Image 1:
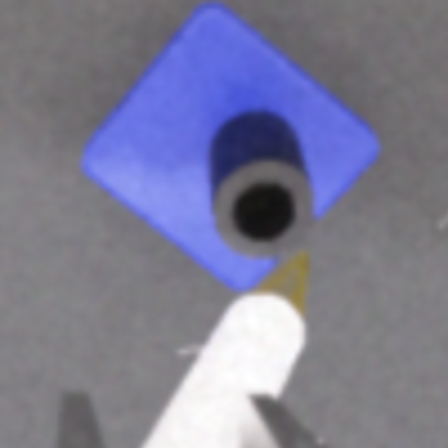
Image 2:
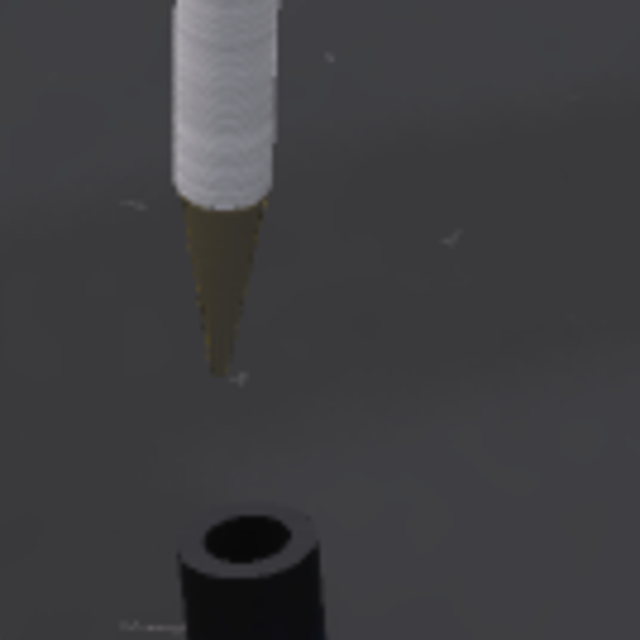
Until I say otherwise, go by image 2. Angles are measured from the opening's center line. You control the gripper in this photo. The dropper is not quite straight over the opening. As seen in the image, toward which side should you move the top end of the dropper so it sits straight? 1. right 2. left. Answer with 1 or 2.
2
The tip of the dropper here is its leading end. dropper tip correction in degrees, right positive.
5.1
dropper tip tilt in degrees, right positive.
-5.1
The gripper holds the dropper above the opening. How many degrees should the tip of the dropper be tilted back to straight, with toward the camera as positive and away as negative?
+14.0°
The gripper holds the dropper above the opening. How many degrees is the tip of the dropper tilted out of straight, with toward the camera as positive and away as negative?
-14.0°
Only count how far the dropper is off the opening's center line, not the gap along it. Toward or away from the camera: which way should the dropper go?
Toward the camera
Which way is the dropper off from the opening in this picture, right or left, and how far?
Left, 1.0 mm
